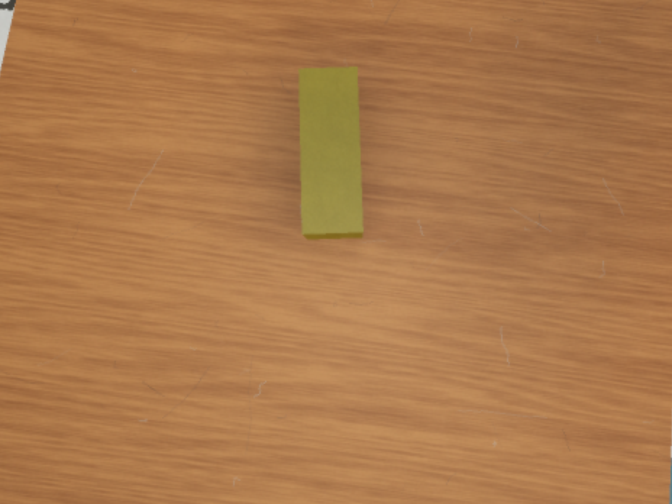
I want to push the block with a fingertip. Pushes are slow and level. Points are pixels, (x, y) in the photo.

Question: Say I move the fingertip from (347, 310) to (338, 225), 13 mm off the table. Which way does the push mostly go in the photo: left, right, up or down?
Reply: up

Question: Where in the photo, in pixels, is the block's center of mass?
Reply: (331, 155)

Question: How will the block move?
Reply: It slides along with almost no turn.
